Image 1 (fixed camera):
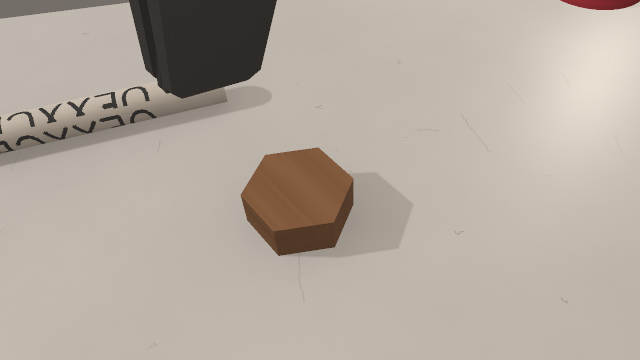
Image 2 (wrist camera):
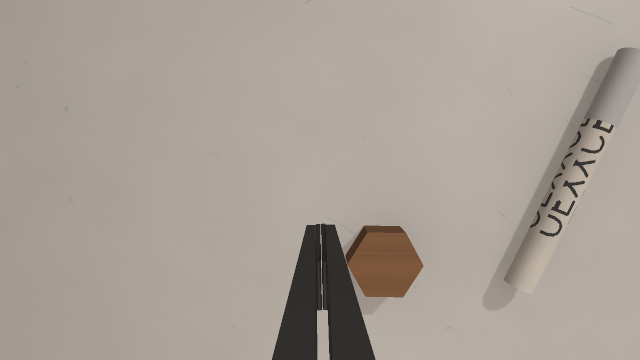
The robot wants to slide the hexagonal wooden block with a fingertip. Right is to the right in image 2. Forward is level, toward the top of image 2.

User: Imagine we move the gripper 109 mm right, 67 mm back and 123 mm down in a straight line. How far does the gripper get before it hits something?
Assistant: About 154 mm
